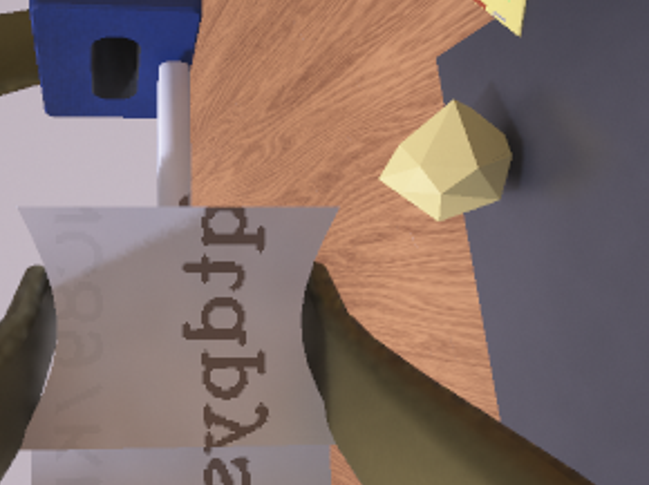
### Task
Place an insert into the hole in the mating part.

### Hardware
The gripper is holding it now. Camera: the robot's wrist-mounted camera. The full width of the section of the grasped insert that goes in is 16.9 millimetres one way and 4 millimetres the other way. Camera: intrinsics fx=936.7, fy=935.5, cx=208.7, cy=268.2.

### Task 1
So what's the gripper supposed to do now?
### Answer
Tilt the insert's back end 6° to the near side, pivoting on its tip. Roll it 2° clockwise, as seen from its back end. Shift the insert 7.7 mm left and 1.4 mm to the near side. Then guide it straight in.
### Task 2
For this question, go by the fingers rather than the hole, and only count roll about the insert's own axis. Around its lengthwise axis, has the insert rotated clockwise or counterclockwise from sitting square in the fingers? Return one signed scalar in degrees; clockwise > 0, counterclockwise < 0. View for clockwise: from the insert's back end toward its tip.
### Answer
2
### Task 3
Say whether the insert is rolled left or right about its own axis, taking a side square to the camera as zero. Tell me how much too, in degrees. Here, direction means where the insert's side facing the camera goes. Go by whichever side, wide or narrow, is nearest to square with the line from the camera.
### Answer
2° right
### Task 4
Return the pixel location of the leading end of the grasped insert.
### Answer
[172, 81]
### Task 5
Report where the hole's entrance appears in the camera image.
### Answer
[115, 70]
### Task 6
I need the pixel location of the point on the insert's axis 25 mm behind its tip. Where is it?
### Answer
[174, 265]
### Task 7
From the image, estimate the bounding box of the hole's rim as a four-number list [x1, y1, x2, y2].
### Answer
[90, 37, 140, 99]
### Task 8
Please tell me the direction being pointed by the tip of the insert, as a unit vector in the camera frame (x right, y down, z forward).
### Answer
[-0.02, -0.99, 0.13]
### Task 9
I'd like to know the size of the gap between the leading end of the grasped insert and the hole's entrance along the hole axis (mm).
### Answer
1.0
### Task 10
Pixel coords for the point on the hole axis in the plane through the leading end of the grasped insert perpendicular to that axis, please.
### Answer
[115, 77]
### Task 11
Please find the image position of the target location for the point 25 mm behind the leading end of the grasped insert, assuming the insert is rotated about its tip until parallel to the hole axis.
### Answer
[176, 261]
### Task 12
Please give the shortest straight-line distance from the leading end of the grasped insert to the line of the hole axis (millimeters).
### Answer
7.8
